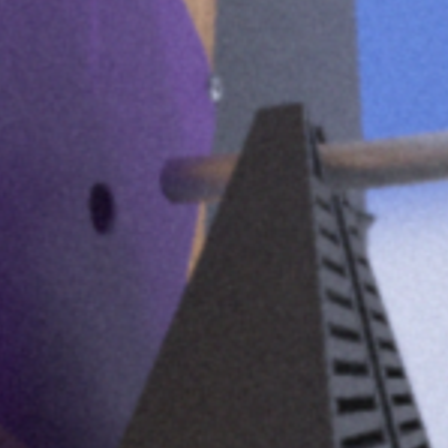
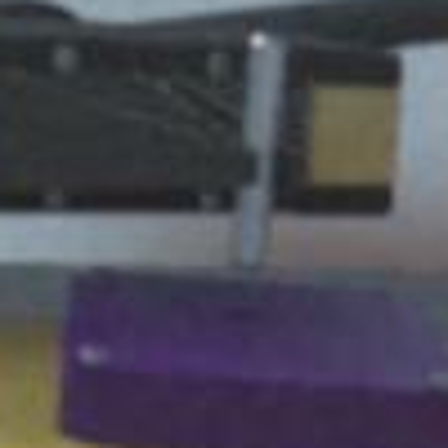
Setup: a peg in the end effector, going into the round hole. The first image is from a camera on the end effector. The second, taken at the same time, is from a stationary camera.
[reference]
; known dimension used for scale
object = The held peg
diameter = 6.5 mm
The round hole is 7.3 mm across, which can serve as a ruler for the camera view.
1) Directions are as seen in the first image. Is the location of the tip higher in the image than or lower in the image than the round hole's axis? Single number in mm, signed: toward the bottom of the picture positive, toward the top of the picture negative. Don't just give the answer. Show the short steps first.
Tip at (166, 181), round hole at (103, 208)
Gap along the axis ≈ 9.0 mm
Pushed straight in, it lands at (106, 185)
Its miss has a component of 23.3 px toward the top of the picture
Scale that way ≈ 7.09 px/mm
Offset = 23.3 / 7.09 = 3.3 mm
So: -3.3
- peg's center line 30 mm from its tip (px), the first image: (384, 163)
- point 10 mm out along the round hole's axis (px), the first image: (170, 204)
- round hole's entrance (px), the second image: (238, 314)
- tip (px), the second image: (247, 267)
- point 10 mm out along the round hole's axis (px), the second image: (243, 258)
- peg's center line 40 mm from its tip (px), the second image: (269, 45)
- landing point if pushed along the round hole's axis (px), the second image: (243, 318)
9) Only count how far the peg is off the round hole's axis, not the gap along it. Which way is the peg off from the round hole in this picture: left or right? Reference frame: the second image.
right
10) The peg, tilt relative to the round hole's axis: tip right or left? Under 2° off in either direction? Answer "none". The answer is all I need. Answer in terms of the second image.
none
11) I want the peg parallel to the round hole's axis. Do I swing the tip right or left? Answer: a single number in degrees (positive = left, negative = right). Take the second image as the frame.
-1
